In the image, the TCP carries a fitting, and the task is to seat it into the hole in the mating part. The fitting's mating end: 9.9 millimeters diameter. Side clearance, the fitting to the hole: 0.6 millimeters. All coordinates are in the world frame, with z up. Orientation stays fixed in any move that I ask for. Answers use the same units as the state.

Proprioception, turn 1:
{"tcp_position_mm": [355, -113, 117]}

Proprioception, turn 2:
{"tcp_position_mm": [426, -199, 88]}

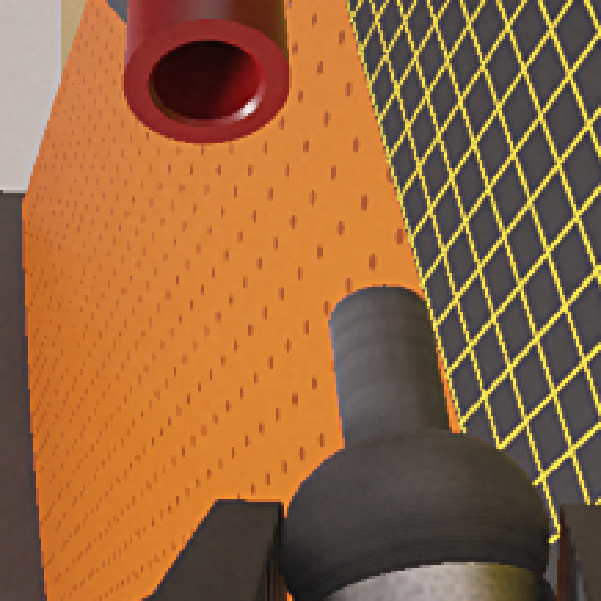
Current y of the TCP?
-199
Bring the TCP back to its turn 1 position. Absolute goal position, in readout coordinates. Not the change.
[355, -113, 117]
